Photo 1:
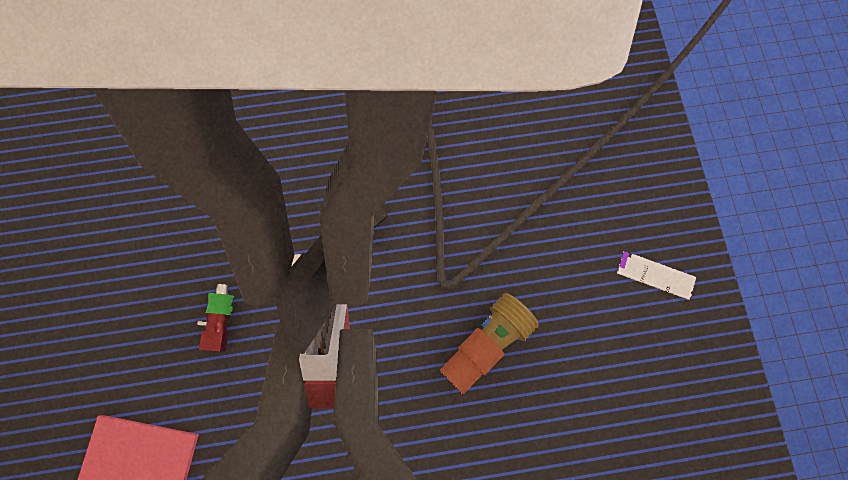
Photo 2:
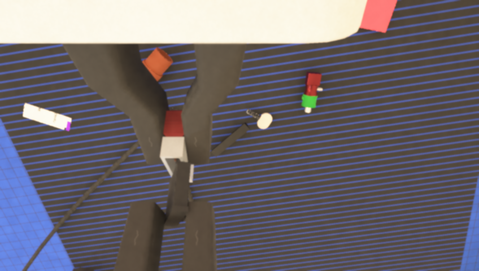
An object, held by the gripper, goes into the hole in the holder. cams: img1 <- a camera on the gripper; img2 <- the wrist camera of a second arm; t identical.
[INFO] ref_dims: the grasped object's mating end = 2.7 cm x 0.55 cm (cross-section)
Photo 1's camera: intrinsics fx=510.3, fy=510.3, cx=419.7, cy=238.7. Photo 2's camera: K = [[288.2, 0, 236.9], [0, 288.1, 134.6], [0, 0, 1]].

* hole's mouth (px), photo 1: (323, 317)
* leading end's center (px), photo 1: (317, 317)
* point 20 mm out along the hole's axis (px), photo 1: (316, 265)
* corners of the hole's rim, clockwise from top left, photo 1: (320, 285), (339, 285), (328, 354), (305, 354)
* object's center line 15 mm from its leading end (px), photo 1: (311, 278)
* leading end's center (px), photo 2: (179, 173)
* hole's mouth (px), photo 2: (177, 170)
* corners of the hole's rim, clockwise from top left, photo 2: (164, 158), (179, 158), (189, 181), (176, 181)
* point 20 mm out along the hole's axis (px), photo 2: (173, 215)
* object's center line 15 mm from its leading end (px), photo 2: (175, 206)
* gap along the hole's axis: 2 mm
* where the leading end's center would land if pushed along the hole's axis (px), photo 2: (179, 169)
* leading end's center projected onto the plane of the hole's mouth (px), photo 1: (318, 322)
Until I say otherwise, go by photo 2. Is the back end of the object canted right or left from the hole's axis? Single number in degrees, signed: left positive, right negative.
0
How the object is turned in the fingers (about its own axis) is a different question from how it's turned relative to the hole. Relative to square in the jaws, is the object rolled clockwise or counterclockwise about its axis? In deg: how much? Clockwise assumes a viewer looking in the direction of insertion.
19° clockwise
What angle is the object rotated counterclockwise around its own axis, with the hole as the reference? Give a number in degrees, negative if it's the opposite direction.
-19
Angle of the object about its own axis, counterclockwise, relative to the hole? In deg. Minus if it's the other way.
-19
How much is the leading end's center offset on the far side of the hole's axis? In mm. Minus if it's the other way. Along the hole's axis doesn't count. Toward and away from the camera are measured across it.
-2
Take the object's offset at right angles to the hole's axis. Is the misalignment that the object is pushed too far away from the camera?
No
